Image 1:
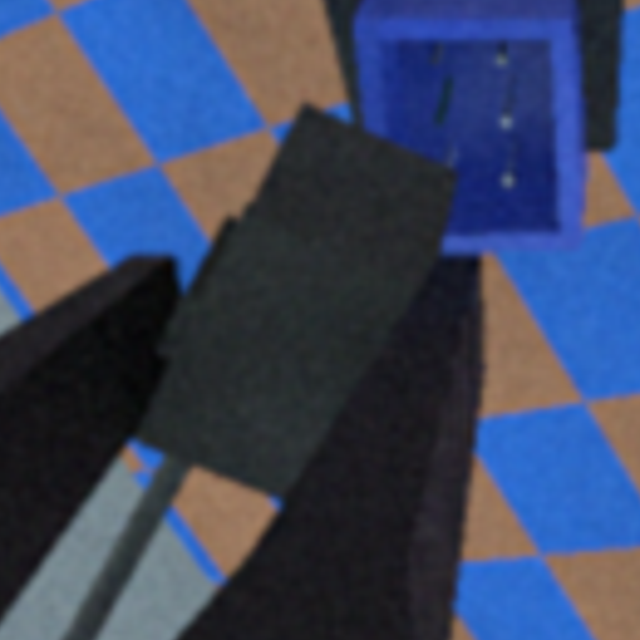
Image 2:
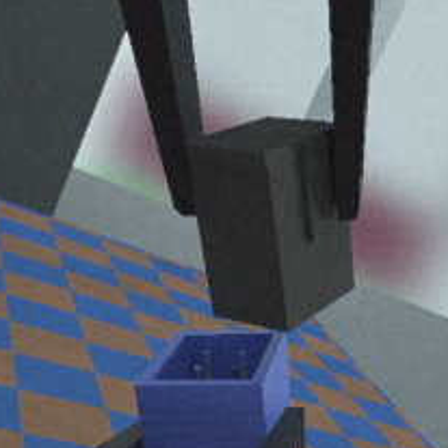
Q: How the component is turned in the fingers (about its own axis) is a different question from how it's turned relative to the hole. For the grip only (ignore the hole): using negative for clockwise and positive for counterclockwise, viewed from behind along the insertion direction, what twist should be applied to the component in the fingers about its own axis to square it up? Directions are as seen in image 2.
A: 27.9°
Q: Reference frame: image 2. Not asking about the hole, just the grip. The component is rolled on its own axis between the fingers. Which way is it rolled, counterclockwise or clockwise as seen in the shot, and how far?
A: Clockwise, 27.9°
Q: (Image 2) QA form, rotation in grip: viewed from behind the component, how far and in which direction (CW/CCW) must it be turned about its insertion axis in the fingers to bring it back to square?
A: 27.9° CCW
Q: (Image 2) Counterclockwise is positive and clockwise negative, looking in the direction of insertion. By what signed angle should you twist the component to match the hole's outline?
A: +28.0°
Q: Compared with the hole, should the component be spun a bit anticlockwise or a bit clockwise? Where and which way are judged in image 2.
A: anticlockwise
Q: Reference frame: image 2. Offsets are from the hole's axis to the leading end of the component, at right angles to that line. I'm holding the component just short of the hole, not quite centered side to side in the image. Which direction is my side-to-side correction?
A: Leftward.
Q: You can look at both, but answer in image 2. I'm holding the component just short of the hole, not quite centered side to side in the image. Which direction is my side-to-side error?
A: Rightward.
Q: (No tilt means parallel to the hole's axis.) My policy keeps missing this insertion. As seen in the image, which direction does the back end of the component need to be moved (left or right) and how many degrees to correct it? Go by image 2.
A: Right, 2.9 degrees
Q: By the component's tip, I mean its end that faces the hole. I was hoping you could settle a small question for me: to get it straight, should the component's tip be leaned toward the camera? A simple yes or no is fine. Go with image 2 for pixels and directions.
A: Yes
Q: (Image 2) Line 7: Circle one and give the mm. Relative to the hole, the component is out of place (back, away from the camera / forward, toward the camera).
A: Back, away from the camera, 2.1 mm
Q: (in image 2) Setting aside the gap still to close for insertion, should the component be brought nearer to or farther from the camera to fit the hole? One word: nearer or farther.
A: nearer
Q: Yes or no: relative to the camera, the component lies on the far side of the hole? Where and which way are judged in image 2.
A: Yes
